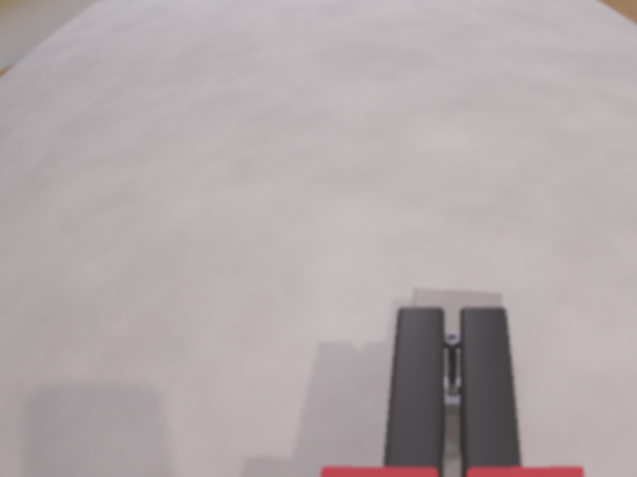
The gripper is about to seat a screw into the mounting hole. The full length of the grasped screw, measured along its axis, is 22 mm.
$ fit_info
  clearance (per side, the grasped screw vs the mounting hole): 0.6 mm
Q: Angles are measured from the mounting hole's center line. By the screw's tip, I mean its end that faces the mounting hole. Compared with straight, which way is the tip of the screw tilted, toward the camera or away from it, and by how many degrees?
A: Toward the camera, 3°

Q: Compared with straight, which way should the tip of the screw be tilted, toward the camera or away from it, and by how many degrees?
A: Away from the camera, 3°

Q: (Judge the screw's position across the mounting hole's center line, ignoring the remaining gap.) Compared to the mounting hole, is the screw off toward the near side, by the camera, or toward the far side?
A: Toward the near side, 1.5 mm.

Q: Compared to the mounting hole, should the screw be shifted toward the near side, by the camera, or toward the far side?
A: Toward the far side, 1.5 mm.

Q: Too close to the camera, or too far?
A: Too close.
